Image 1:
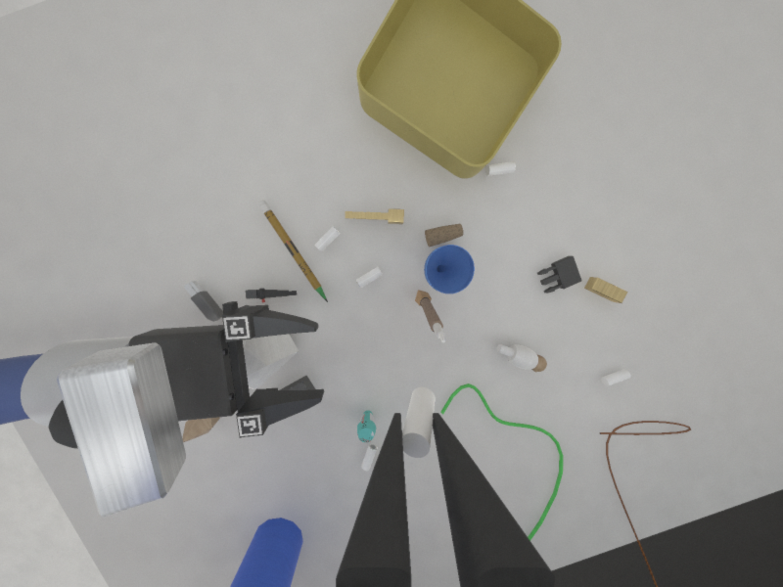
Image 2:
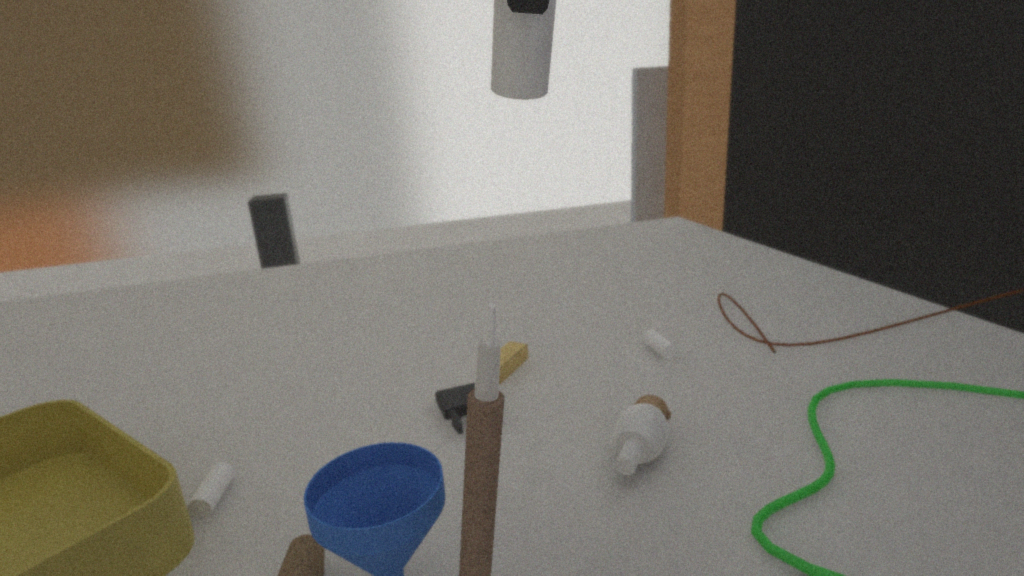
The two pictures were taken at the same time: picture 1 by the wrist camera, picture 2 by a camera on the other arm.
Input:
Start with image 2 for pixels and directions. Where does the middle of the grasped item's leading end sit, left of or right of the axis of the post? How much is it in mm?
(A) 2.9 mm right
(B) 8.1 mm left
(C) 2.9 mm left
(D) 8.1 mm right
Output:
A
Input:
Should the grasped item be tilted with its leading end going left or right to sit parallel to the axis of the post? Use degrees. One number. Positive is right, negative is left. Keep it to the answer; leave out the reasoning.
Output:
-0.5
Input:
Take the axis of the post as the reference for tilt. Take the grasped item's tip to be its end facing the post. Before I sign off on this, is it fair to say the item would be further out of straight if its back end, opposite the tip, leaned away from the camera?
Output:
No
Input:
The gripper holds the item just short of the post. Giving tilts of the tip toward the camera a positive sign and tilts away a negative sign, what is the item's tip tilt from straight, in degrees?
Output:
-13.2°
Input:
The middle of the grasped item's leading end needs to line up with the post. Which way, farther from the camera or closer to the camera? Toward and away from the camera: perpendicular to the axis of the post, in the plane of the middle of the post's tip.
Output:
Farther
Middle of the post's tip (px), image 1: [443, 341]
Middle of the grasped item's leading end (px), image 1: [423, 396]
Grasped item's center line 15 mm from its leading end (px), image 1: [419, 418]
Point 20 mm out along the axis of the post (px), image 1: [450, 355]
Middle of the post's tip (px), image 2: [492, 305]
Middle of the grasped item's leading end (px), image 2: [519, 91]
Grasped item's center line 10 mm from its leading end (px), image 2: [522, 37]
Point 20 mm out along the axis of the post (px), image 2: [496, 233]
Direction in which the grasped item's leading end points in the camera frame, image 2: [-0.06, 0.82, 0.56]
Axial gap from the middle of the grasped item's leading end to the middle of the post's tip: 55.3 mm
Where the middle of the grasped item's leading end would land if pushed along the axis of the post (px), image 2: [501, 341]
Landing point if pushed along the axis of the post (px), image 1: [413, 346]
